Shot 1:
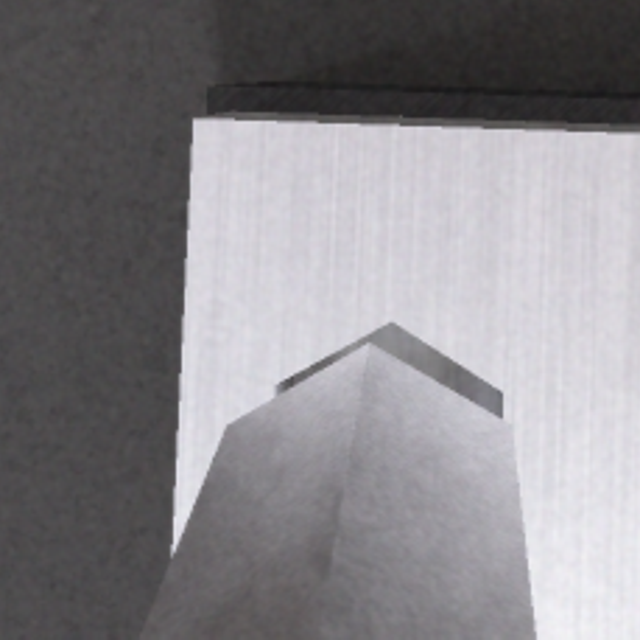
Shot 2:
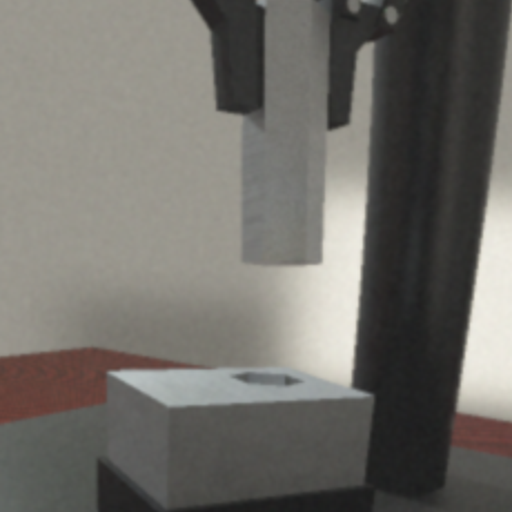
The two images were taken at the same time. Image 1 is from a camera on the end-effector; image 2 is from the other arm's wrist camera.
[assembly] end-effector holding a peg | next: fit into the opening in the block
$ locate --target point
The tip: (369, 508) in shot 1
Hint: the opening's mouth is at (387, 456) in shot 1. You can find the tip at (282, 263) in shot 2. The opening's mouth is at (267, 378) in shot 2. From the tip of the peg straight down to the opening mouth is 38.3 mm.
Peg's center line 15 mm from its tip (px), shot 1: (359, 585)
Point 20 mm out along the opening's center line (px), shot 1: (378, 506)
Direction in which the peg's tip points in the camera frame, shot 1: [0.00, 0.00, 1.00]
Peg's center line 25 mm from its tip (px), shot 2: (283, 179)
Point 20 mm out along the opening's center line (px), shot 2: (271, 319)
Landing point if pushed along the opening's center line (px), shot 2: (273, 381)
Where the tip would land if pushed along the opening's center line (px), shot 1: (387, 412)
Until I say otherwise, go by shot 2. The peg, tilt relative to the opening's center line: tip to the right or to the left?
Right
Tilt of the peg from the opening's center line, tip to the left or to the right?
Right
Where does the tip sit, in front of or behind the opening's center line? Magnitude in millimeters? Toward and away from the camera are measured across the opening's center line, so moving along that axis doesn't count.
3.7 mm in front
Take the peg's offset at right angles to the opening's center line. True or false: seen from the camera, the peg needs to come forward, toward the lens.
False
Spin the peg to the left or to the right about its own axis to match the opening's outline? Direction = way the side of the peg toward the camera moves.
Left
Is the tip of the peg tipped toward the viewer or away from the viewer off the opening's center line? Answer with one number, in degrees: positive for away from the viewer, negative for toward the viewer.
-5.1
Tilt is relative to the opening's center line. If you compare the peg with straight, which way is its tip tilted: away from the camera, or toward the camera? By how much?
Toward the camera, 5.1 degrees
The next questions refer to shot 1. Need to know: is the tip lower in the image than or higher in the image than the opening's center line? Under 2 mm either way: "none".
Higher
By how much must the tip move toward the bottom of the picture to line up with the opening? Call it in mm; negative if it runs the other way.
4.3
